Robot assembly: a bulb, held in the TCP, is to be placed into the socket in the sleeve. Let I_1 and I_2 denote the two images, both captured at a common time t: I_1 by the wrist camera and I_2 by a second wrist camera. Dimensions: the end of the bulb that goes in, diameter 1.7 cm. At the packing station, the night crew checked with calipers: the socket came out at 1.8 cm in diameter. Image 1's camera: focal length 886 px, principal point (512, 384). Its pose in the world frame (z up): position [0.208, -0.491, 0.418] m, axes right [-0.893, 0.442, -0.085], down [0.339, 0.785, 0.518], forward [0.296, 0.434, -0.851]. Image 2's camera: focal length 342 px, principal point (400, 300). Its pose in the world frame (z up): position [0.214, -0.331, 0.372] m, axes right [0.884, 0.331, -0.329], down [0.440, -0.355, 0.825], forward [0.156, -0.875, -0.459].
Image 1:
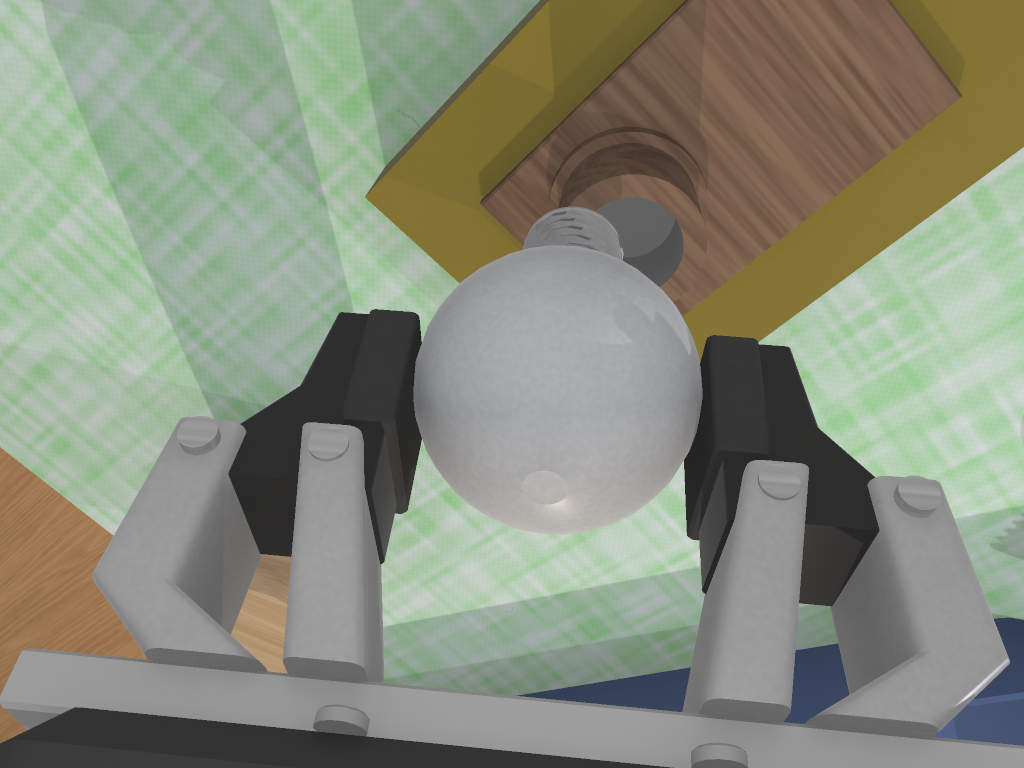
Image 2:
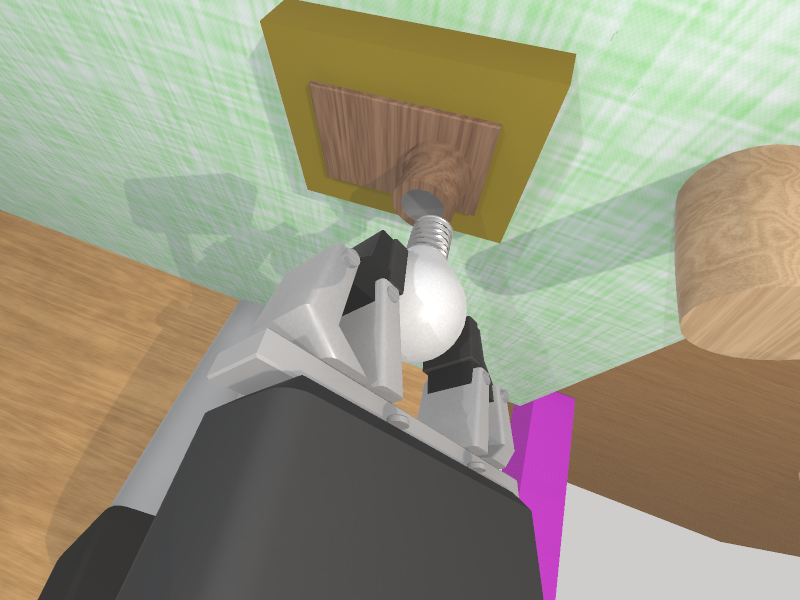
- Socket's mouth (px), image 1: (630, 248)
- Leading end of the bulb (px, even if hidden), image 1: (573, 249)
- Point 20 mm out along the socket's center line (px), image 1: (634, 299)
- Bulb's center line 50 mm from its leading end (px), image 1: (550, 443)
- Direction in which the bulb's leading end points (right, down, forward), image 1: [0.11, -0.60, 0.79]
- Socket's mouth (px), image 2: (422, 207)
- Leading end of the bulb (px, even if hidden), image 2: (433, 229)
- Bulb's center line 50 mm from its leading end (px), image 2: (404, 335)
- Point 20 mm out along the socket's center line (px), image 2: (406, 244)
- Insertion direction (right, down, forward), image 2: [0.33, -0.82, 0.46]
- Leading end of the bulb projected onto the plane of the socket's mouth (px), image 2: (435, 223)
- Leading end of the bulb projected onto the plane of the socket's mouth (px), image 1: (573, 243)

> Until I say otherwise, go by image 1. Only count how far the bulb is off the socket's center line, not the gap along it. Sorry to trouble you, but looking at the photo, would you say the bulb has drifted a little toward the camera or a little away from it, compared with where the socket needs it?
toward

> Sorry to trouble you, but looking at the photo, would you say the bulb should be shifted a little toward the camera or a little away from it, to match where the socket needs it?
away

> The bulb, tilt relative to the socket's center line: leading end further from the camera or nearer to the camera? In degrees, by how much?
Nearer, 6 degrees

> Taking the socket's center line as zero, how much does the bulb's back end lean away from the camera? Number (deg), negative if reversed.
6

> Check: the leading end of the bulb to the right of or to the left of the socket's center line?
Left

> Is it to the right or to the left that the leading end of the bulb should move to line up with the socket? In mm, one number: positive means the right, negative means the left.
9.6

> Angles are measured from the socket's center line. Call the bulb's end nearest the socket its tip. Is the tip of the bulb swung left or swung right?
It's swung right.

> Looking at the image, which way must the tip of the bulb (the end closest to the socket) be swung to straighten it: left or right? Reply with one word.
left

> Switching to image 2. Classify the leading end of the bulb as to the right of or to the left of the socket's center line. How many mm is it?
Right, 7.5 mm

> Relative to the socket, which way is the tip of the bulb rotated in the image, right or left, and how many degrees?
Left, 5 degrees

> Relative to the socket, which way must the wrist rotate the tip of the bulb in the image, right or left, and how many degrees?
Right, 5 degrees
